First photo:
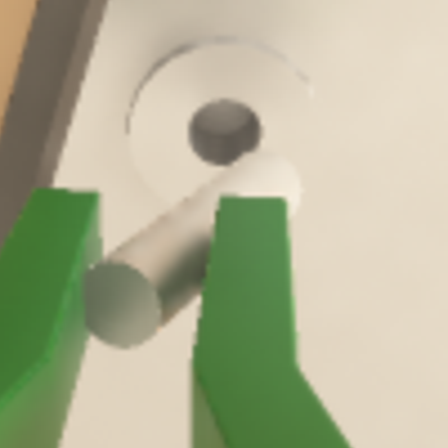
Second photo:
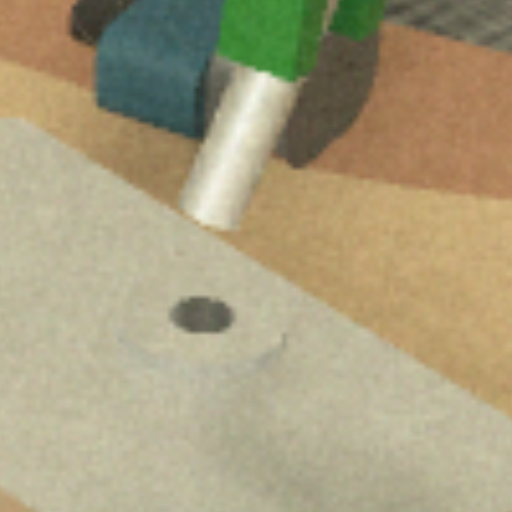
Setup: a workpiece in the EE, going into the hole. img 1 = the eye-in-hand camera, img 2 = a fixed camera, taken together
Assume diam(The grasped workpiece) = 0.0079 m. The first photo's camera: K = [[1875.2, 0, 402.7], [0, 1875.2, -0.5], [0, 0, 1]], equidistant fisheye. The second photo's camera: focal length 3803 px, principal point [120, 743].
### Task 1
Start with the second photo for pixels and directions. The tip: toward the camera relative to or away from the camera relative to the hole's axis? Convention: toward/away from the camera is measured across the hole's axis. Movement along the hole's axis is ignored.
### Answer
Toward
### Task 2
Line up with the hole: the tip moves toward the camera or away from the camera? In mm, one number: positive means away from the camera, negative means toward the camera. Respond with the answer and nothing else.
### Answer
3
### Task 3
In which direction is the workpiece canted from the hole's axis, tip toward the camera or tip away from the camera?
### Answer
Toward
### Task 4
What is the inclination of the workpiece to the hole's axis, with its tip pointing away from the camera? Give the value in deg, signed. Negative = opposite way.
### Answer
-18
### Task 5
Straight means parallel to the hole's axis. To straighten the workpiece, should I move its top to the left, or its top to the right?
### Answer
Top to the left
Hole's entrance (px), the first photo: [224, 133]
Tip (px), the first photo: [264, 187]
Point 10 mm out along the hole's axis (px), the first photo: [230, 173]
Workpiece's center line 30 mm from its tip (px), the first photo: [147, 281]
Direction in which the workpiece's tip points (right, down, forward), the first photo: [0.28, -0.18, 0.94]
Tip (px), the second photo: [207, 216]
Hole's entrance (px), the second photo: [202, 315]
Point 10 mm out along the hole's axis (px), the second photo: [207, 245]
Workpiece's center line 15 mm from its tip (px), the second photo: [258, 101]
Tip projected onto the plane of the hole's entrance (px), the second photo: [199, 330]
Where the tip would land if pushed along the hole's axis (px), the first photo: [253, 120]
